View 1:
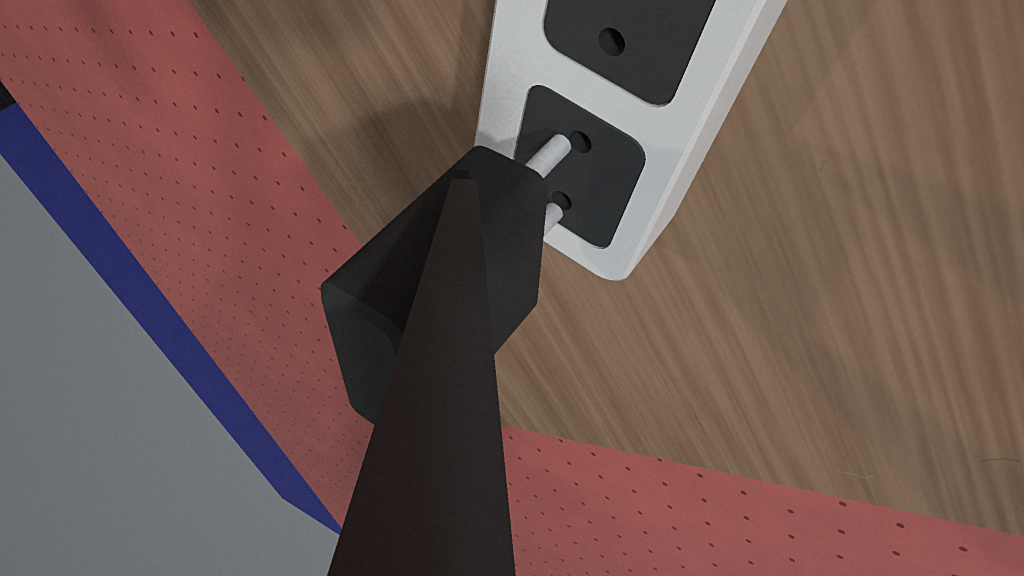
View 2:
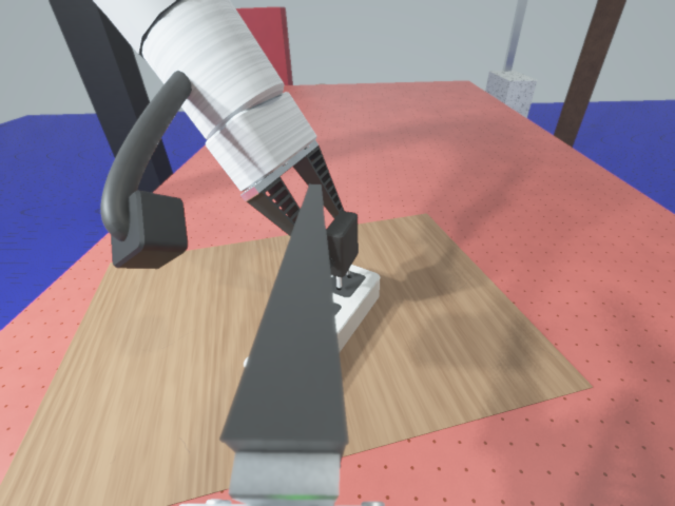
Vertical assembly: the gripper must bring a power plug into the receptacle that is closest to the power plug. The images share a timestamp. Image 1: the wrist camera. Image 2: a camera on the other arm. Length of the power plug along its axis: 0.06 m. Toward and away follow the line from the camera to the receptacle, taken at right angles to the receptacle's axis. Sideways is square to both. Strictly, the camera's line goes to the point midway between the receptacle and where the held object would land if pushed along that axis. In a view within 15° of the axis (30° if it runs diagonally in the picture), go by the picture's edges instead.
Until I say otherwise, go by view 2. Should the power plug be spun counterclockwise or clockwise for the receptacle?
Clockwise
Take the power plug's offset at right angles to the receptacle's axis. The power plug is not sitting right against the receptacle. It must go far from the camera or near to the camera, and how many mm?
Far from the camera, by 2.3 mm.
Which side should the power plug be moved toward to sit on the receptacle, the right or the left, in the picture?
right
